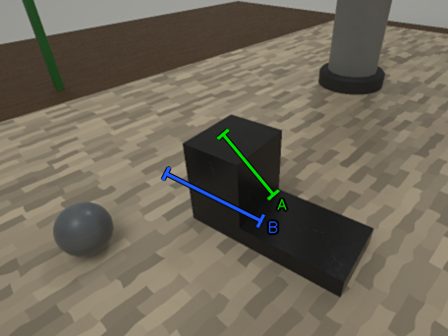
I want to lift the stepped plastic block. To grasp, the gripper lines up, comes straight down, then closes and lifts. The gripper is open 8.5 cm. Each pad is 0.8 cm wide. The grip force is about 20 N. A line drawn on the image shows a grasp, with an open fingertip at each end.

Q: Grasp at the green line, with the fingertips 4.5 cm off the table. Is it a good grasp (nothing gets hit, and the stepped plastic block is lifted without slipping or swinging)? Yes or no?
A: Yes
